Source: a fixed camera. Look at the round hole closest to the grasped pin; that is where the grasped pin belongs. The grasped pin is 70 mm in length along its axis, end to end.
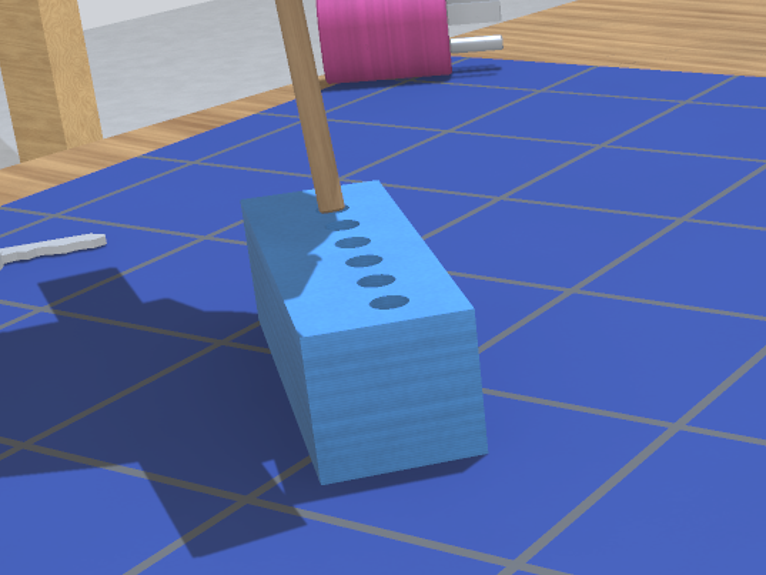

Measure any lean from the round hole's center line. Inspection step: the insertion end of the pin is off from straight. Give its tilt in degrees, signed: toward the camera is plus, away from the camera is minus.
13.0°

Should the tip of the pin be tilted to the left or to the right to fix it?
The tip should be tilted to the left.

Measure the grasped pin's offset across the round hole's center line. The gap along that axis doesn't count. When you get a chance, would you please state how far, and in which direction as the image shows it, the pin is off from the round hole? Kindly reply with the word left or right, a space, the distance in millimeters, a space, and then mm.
left 1.4 mm

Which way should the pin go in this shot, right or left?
It should go right.
